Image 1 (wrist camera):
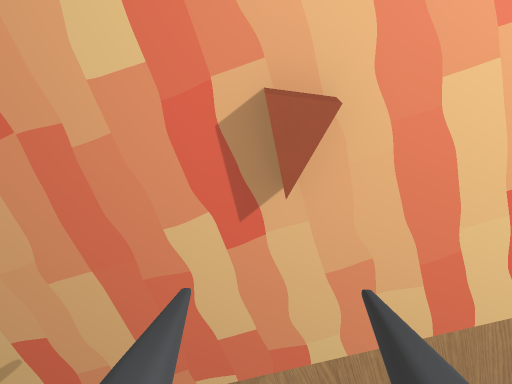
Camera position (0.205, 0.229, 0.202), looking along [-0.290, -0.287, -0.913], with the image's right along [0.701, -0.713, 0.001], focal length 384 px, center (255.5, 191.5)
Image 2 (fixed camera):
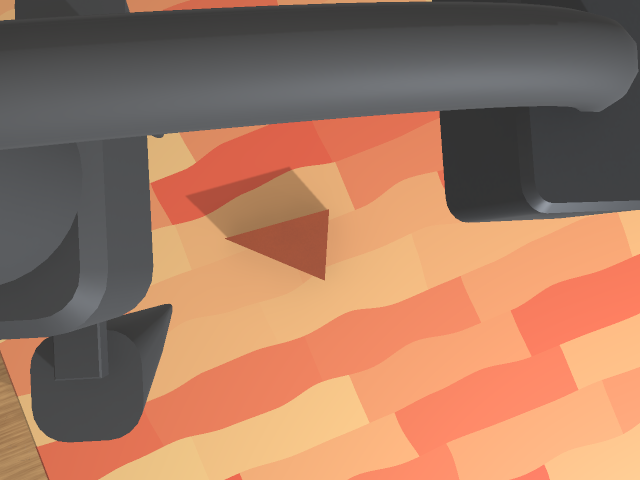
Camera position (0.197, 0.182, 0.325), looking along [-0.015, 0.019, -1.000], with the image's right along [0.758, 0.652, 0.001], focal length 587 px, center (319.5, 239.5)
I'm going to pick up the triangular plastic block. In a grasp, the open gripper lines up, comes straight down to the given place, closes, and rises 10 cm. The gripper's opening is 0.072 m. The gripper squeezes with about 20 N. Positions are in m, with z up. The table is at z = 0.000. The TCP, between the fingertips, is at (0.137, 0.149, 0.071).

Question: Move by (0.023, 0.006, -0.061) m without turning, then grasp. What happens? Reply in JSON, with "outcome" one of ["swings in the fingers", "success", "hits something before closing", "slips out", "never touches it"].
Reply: {"outcome": "success"}
